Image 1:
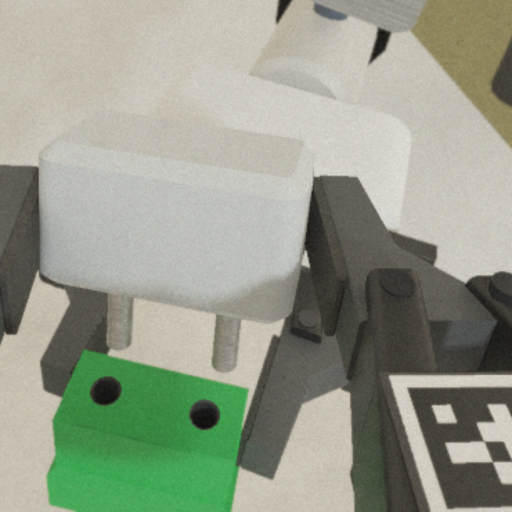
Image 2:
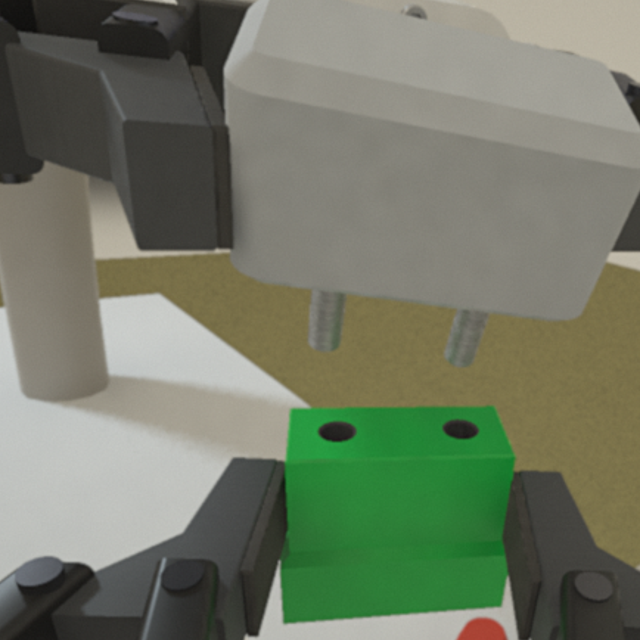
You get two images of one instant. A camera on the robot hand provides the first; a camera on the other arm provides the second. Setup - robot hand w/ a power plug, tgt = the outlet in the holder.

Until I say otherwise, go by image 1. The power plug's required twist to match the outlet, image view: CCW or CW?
CCW
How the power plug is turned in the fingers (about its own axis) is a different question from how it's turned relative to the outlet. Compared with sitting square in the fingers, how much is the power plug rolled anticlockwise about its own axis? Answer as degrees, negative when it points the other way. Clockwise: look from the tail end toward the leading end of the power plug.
-16
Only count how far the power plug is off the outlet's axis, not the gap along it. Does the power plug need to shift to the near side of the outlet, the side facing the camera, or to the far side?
near
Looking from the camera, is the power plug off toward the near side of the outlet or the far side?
Far side
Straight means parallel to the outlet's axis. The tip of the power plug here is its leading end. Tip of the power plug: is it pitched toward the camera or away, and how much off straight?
Toward, 18°
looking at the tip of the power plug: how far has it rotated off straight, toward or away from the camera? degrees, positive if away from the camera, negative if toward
-18°
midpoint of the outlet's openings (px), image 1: (155, 402)
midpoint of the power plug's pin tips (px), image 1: (170, 355)
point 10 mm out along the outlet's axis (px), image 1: (157, 372)
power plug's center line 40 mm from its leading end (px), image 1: (185, 140)
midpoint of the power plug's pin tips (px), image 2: (392, 351)
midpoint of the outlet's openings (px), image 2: (400, 430)
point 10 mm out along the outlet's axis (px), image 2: (403, 373)
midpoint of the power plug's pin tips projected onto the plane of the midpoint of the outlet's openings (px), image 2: (388, 434)
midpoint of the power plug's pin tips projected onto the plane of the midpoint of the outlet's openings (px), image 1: (166, 399)
